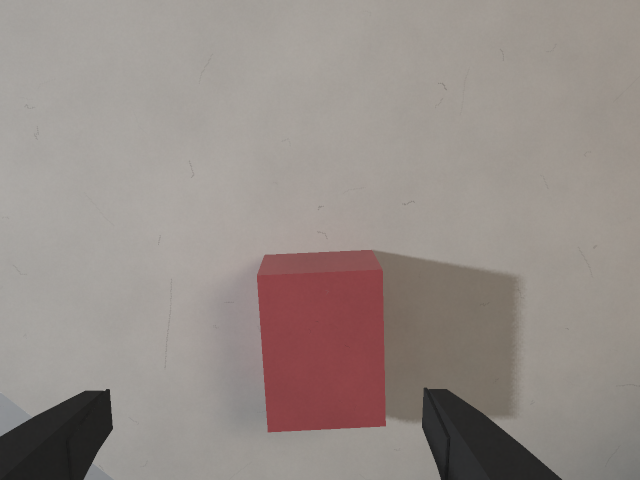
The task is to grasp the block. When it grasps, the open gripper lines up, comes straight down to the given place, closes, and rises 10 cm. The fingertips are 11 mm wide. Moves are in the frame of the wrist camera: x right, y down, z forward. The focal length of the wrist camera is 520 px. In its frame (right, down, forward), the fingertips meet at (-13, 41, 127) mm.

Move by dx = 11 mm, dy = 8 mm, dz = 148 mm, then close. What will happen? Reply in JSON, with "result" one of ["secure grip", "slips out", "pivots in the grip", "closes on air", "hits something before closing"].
{"result": "secure grip"}
